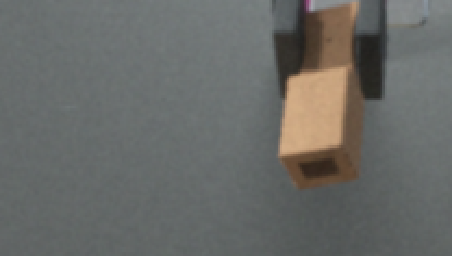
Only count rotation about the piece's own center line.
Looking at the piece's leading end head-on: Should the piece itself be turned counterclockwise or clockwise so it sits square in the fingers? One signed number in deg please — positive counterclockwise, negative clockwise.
-16

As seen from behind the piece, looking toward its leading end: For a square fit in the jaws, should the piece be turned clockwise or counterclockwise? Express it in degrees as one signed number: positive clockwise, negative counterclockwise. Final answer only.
-16

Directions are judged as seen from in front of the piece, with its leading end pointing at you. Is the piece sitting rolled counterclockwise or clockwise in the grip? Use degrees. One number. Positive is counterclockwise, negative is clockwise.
+16

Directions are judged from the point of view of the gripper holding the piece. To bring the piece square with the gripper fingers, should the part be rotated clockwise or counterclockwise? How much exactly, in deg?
counterclockwise, 16°
